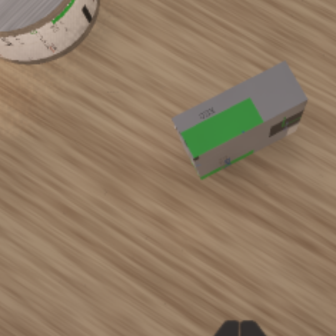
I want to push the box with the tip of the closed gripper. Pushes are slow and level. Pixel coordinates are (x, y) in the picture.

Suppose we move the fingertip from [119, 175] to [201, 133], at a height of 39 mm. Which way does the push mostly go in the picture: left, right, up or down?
right

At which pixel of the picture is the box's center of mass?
[239, 125]

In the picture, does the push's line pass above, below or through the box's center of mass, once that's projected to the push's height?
Through it

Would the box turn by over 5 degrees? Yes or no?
No
